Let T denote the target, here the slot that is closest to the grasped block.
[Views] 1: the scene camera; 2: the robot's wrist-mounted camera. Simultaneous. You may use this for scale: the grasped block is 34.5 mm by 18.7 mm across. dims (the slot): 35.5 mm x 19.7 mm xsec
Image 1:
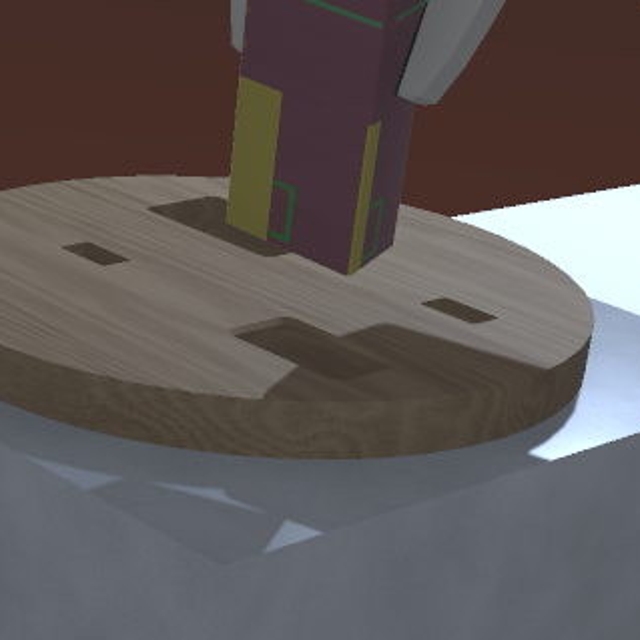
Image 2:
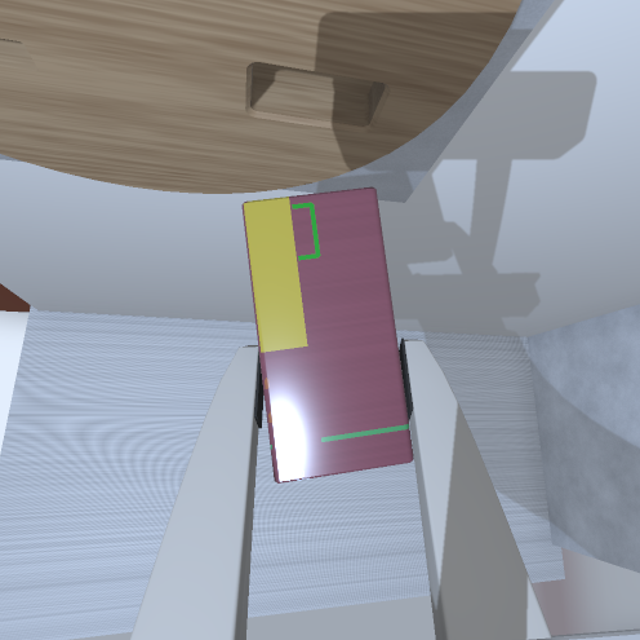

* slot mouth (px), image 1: x=311, y=347
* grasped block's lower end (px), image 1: x=308, y=234
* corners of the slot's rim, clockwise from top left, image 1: x=229, y=331, x=288, y=317, x=396, y=363, x=337, y=379
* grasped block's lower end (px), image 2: x=310, y=202
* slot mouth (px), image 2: x=316, y=101
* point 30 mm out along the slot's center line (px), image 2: x=314, y=198
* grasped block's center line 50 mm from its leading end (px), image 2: x=334, y=387
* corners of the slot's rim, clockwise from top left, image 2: x=251, y=64, x=387, y=87, x=368, y=130, x=249, y=114
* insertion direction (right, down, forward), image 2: [-0.01, -0.95, 0.30]
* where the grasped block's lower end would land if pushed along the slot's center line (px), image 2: x=312, y=114
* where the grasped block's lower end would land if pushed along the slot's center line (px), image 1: x=294, y=351

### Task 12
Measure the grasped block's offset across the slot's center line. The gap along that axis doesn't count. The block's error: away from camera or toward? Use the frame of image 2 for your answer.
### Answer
Away from the camera.

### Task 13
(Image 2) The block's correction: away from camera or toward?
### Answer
Toward the camera.

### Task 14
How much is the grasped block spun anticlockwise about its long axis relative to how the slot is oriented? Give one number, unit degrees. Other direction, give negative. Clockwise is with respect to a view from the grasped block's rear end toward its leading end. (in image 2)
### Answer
11

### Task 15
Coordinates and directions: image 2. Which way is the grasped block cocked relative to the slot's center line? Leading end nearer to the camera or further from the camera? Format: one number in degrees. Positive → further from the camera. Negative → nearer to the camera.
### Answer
-12

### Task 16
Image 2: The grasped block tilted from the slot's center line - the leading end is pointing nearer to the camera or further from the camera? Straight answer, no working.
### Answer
nearer

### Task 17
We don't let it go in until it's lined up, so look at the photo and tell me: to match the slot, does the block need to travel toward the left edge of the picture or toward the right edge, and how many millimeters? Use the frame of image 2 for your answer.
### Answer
Toward the right edge, 0.9 mm

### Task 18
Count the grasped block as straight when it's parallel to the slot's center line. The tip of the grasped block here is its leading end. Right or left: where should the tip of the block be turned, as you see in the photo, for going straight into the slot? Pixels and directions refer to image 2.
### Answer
right

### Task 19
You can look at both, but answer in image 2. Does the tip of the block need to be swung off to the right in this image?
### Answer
Yes.

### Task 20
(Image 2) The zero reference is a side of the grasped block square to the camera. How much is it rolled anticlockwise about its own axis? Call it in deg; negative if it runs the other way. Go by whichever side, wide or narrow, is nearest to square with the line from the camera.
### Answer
0
